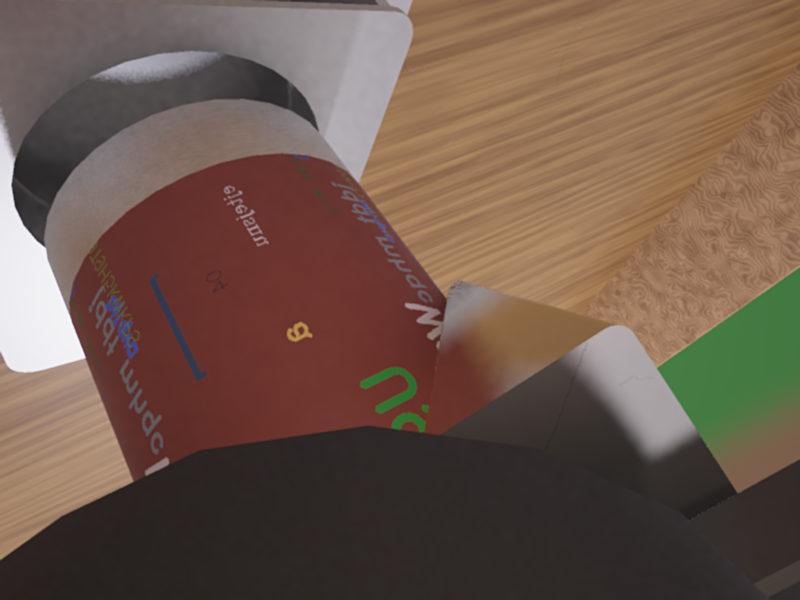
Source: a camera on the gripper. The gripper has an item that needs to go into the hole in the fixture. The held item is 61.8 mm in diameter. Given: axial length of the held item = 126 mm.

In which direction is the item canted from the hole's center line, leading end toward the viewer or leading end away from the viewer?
Away
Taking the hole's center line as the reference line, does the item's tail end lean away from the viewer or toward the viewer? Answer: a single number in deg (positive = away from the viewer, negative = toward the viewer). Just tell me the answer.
-2
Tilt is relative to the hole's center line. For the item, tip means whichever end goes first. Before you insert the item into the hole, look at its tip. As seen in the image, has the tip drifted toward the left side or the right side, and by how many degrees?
The left side, 3 degrees
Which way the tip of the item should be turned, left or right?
It should be turned to the right.
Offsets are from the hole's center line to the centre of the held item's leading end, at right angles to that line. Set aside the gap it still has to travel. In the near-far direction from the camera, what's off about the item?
It's too far from the camera.
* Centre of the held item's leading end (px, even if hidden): [206, 217]
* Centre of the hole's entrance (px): [186, 183]
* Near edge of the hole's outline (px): [127, 62]
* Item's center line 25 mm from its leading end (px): [255, 304]
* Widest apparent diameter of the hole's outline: 313 px
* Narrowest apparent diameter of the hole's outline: 214 px
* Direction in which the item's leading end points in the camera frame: [-0.53, -0.75, 0.39]
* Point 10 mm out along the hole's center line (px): [203, 216]
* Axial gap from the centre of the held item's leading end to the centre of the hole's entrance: 9 mm
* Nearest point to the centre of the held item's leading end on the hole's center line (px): [200, 211]
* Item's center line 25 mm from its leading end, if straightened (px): [250, 309]
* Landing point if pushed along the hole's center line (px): [192, 189]
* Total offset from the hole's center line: 3 mm
